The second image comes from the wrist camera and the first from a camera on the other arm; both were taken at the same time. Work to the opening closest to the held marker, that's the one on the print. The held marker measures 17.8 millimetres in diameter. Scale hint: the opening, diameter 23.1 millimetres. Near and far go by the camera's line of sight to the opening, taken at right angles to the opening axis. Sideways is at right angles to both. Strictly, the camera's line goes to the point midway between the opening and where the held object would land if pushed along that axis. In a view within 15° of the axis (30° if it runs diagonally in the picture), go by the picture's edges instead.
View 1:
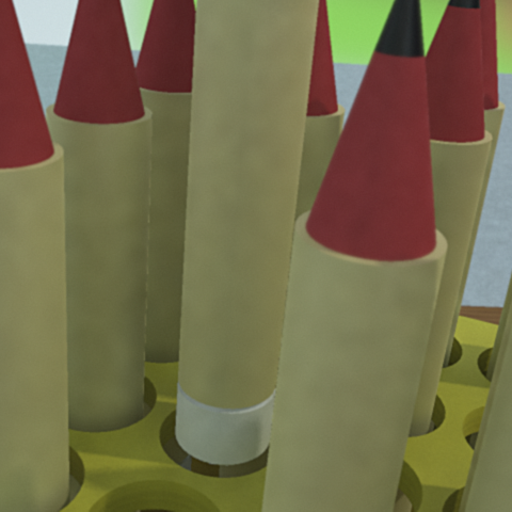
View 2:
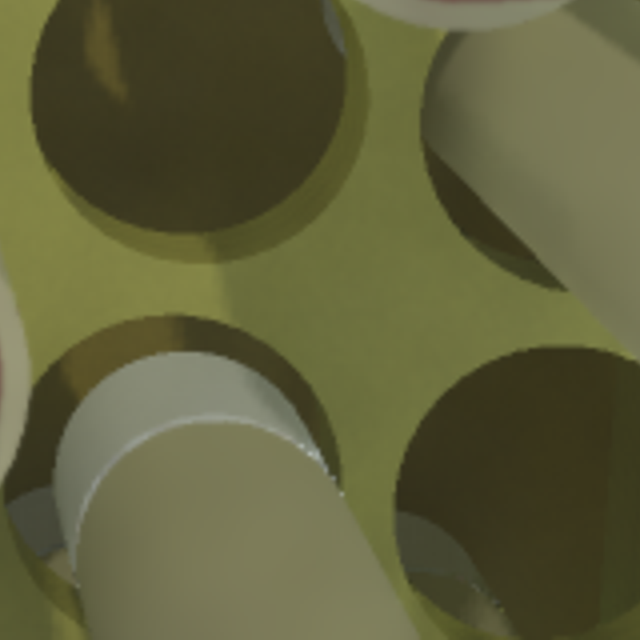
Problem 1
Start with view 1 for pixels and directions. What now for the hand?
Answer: It's lined up and straight, so push it straight in.
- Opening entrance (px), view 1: (220, 435)
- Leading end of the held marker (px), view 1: (222, 437)
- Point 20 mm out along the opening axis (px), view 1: (227, 344)
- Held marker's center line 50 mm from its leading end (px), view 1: (242, 186)
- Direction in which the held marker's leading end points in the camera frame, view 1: [-0.07, 0.91, 0.41]
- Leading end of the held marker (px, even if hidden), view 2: (183, 477)
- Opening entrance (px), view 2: (172, 484)
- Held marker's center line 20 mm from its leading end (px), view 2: (238, 615)
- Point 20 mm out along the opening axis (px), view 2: (226, 621)
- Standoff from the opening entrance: 0.4 mm
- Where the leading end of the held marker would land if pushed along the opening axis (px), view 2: (182, 474)
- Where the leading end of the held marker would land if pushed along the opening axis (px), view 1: (222, 438)
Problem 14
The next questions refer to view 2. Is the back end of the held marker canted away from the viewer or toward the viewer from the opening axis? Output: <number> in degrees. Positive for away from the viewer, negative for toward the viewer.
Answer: 0
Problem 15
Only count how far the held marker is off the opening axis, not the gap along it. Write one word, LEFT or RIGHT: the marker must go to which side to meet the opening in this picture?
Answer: LEFT
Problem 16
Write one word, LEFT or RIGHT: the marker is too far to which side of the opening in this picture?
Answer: RIGHT
